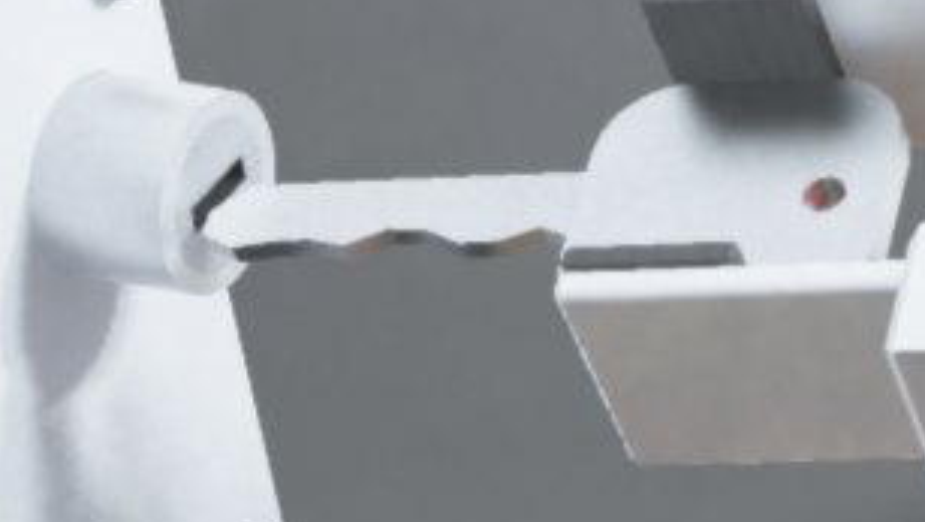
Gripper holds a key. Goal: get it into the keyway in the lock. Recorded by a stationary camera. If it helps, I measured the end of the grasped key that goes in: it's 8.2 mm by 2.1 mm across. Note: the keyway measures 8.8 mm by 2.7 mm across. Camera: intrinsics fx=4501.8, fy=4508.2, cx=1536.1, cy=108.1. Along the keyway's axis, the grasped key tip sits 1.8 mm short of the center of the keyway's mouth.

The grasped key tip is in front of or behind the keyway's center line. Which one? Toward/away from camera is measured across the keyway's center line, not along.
in front
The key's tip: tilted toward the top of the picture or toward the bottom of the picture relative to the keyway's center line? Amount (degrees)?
down, 11°
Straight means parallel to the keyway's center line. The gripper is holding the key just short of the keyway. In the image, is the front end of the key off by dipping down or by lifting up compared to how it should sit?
down
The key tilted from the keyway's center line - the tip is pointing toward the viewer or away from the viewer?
toward
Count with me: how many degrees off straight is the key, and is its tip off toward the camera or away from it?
4 degrees, toward the camera.
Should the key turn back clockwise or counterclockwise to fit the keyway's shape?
clockwise
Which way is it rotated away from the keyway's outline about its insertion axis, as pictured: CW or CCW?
CCW
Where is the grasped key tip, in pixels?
[211, 230]
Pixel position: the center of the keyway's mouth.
[218, 193]
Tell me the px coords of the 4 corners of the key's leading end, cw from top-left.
[211, 211], [220, 227], [212, 249], [203, 233]
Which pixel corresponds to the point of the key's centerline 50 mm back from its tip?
[761, 209]
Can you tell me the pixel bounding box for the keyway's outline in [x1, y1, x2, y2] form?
[189, 153, 246, 234]
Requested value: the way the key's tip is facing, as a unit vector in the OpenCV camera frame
[-0.99, 0.04, 0.17]
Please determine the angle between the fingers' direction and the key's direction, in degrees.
0°
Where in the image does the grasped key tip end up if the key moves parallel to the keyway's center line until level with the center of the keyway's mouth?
[192, 227]
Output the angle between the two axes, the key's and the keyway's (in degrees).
12°
